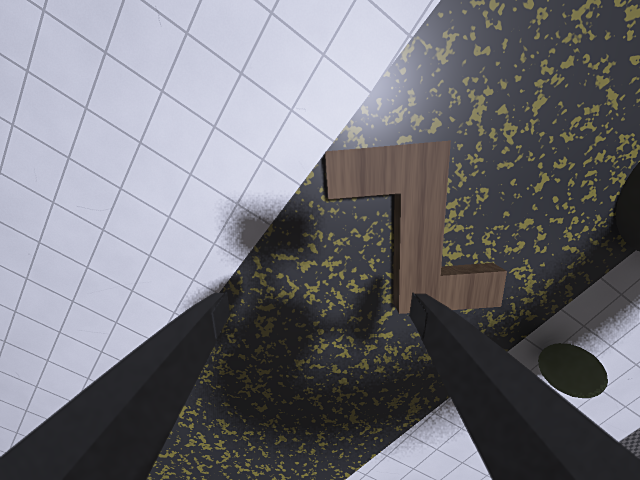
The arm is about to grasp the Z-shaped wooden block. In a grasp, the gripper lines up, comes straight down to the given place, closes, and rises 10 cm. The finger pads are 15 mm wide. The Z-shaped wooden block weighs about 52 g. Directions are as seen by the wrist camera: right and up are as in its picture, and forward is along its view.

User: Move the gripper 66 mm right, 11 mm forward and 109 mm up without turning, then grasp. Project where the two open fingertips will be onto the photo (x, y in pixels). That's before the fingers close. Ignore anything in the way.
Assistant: [348, 114] and [516, 114]

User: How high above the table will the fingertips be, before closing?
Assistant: 9 mm

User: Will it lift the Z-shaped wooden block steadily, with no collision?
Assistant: No

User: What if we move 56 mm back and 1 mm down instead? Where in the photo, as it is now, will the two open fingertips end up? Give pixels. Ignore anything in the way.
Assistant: [163, 352] and [475, 352]

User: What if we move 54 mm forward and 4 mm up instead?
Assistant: [254, 280] and [384, 280]
